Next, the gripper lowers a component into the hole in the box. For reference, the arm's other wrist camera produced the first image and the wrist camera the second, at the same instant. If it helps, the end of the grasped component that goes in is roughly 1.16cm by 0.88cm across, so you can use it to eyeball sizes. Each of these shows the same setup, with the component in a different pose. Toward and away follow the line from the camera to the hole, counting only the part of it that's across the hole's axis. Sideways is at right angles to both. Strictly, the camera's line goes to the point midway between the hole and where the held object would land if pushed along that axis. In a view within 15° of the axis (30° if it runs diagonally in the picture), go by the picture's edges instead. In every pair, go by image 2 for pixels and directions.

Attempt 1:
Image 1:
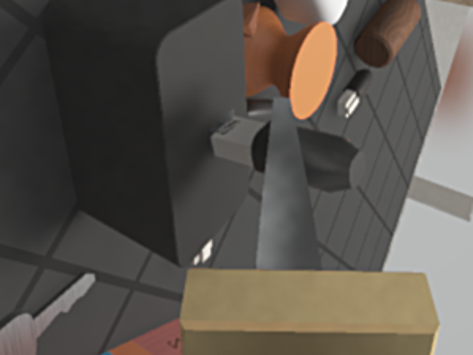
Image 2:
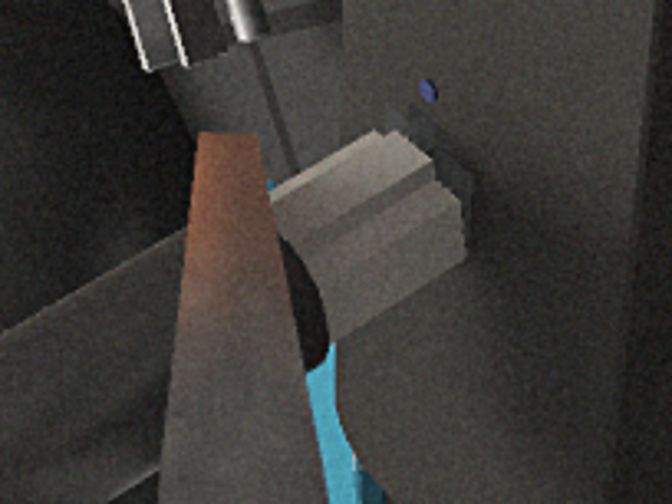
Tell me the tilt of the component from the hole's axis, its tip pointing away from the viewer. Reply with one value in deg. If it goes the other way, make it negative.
-5.6
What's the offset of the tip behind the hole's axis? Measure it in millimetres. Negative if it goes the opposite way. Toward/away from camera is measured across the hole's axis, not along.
-1.7
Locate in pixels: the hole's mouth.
(426, 171)
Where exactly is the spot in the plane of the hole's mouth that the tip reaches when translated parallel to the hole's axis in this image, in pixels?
(441, 183)

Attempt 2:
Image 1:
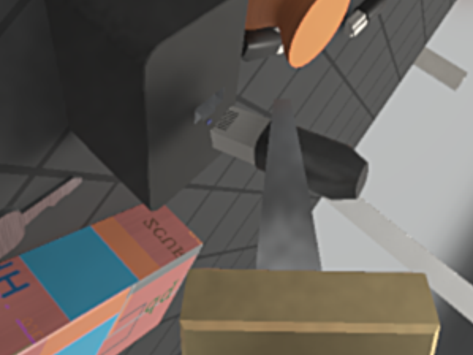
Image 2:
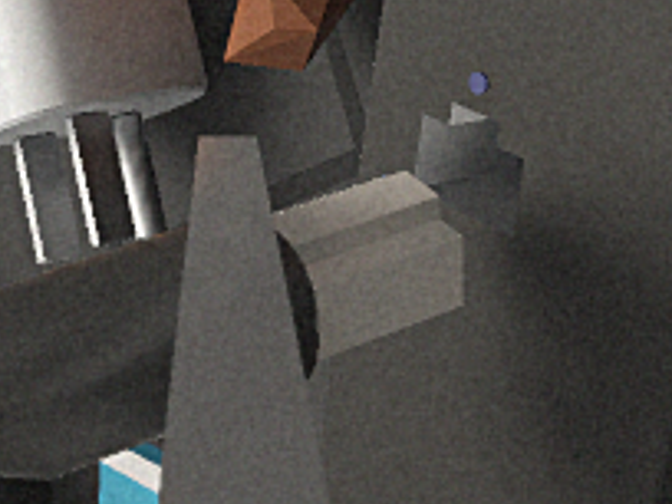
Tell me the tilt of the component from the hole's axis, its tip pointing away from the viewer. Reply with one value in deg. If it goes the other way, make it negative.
-16.3
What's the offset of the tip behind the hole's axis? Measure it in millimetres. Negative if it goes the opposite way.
-2.4
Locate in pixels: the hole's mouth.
(466, 174)
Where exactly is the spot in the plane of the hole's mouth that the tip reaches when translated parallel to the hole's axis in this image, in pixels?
(498, 221)

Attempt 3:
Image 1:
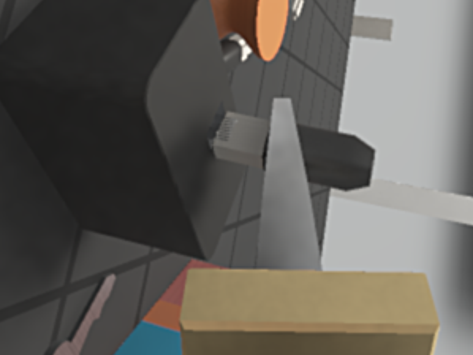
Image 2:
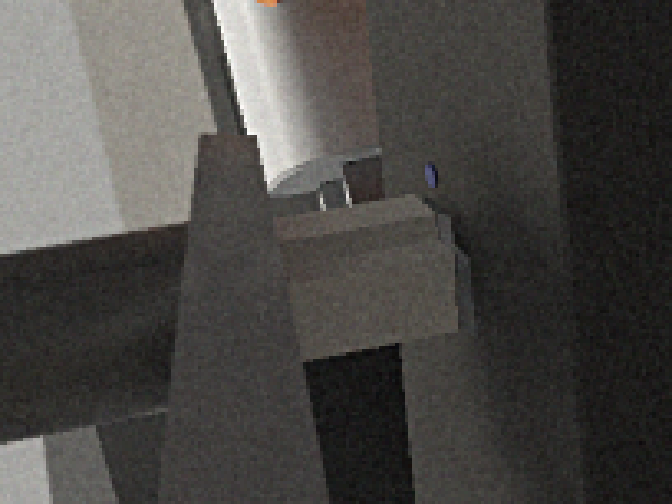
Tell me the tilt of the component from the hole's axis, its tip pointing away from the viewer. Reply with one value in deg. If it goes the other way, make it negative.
+1.8
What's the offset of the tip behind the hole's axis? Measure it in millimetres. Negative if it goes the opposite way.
-2.4
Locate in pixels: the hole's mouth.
(443, 269)
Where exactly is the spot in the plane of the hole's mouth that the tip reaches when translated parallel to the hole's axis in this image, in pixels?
(450, 261)
